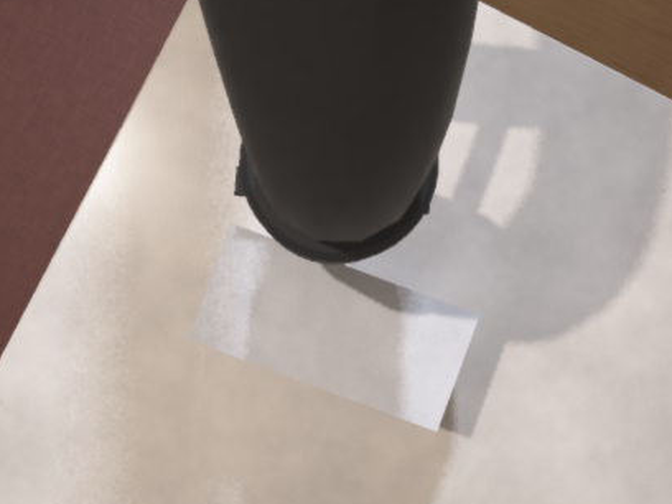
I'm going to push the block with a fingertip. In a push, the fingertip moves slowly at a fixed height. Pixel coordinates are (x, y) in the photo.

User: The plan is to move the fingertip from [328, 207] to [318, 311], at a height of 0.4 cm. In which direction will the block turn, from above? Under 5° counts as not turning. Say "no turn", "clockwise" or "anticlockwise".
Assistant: anticlockwise

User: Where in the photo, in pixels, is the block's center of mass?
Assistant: [331, 322]

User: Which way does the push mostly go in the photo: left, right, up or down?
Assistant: down
